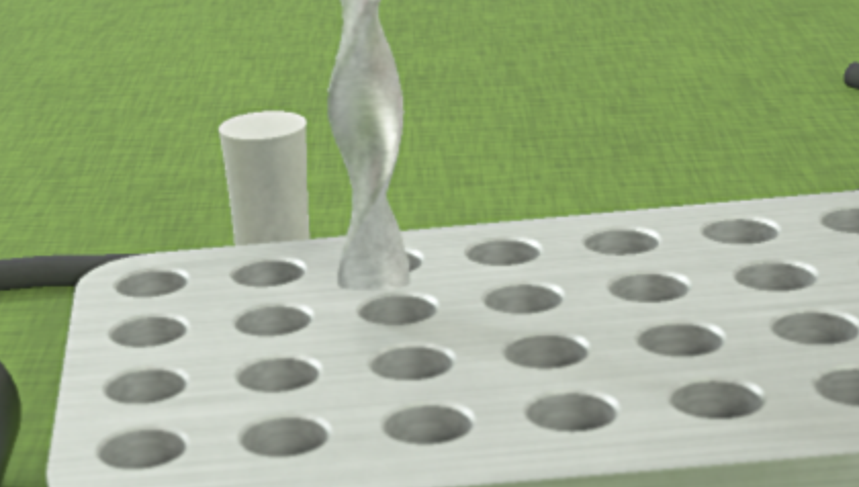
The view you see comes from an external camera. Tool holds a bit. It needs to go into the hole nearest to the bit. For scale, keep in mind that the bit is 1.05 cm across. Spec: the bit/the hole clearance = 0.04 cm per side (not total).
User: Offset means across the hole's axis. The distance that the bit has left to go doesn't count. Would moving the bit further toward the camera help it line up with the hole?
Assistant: No
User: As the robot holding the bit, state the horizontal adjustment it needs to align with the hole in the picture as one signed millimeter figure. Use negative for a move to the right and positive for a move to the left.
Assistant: -3 mm
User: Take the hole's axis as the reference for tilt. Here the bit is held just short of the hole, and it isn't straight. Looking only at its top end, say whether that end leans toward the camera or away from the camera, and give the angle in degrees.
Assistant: Toward the camera, 2°
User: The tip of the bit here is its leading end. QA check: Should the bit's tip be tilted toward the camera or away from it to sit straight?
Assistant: The tip should be tilted 2° toward the camera.
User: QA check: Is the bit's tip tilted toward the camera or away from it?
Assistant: The tip is tilted 2° away from the camera.
